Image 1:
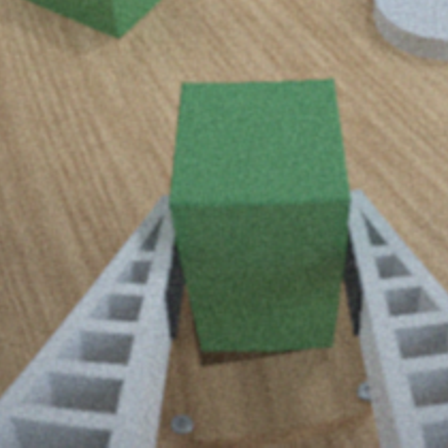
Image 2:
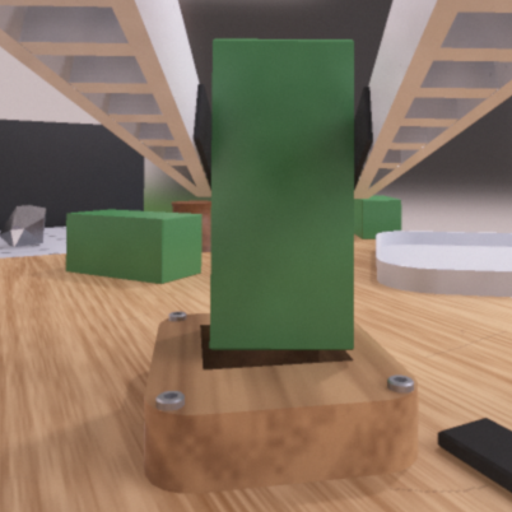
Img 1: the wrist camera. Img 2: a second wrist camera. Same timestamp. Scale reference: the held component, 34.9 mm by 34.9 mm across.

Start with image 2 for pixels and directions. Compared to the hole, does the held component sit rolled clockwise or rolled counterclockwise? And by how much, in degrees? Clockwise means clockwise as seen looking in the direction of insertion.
10° clockwise
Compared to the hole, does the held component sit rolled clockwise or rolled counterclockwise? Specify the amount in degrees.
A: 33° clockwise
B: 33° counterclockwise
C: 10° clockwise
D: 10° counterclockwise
C
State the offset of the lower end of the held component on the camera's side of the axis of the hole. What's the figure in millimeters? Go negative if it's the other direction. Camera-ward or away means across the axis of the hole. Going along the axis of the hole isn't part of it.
0.3
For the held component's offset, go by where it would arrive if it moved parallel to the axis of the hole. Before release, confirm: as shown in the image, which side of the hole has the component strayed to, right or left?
Right
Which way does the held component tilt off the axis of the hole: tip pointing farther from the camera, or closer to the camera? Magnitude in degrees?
0°
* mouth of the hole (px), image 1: (254, 303)
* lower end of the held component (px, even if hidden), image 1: (266, 299)
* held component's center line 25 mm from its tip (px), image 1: (264, 257)
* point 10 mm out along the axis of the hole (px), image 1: (253, 288)
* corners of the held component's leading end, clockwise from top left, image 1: (208, 252), (322, 249), (331, 346), (204, 350)
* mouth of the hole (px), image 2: (269, 341)
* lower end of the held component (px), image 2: (282, 328)
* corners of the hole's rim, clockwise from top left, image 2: (200, 325), (318, 319), (354, 360), (202, 370)
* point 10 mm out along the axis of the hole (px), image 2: (269, 304)
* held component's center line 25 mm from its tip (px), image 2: (282, 237)
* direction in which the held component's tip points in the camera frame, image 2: [0.00, 1.00, -0.03]
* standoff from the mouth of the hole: 3.4 mm
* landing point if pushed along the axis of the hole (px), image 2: (282, 341)
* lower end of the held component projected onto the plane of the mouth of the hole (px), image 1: (267, 304)
